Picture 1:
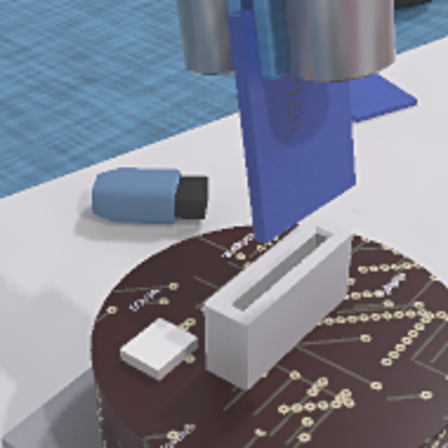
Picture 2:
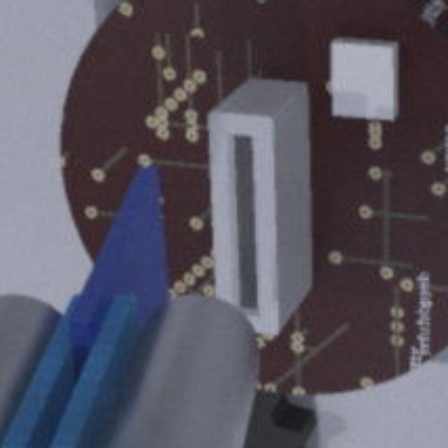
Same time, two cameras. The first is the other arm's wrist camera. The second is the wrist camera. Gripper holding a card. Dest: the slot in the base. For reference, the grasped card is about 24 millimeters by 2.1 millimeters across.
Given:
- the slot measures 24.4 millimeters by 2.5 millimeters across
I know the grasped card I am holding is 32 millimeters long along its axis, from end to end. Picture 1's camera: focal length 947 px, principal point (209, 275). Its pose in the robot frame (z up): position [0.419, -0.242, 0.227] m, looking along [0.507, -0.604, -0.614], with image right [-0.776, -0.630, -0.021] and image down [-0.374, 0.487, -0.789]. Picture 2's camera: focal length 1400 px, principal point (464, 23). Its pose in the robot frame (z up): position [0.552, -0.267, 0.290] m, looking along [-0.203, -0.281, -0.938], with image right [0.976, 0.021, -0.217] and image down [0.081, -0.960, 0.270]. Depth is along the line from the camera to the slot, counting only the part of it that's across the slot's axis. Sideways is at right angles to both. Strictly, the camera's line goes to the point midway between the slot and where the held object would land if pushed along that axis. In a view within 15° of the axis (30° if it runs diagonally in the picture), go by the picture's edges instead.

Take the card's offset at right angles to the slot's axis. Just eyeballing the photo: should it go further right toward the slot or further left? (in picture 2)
It should go further right.
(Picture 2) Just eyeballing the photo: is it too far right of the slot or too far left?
It's too far left.
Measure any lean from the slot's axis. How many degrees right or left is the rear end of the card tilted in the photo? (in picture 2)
13° right.
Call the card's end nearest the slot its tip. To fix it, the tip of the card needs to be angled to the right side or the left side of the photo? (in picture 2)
It needs to be angled to the right side.
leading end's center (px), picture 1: (308, 212)
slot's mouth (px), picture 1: (281, 266)
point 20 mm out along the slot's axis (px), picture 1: (285, 160)
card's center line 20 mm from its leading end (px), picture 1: (296, 81)
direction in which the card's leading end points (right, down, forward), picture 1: [0.13, 0.89, 0.43]
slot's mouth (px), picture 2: (244, 225)
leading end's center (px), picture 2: (157, 254)
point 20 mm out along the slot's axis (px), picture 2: (181, 295)
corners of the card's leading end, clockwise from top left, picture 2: (139, 165), (157, 165), (173, 338), (156, 338)
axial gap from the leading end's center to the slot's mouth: 13.9 mm
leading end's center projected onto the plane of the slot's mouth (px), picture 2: (202, 208)
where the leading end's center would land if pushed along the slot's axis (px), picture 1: (304, 284)
